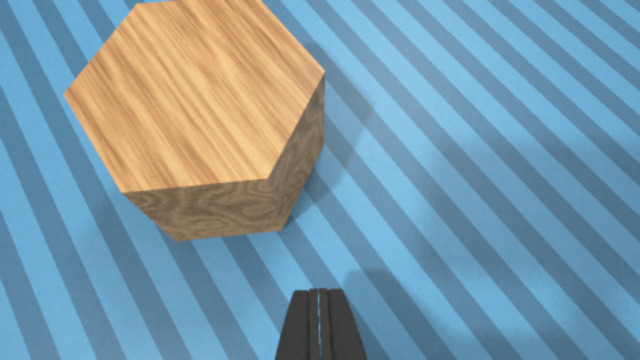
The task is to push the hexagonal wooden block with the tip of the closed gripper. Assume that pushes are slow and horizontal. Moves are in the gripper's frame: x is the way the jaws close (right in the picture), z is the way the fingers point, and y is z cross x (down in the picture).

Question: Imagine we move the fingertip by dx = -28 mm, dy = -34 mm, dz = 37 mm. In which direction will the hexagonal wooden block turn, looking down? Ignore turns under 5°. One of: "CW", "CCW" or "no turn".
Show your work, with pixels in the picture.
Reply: The push goes from (318, 312) to (219, 140).
In the picture, it goes mostly up.
The center of mass is at (213, 123). Projected to the push's height, it's at (208, 112).
The push's line passes through the center of mass.
Pushing up, through the center of mass, slides it with almost no turn.
Answer: no turn

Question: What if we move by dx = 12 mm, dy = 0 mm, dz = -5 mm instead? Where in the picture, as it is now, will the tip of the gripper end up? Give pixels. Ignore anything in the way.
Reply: (370, 323)

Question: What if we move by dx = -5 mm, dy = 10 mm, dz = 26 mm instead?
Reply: (300, 282)

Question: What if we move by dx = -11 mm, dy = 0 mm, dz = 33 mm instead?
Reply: (283, 245)
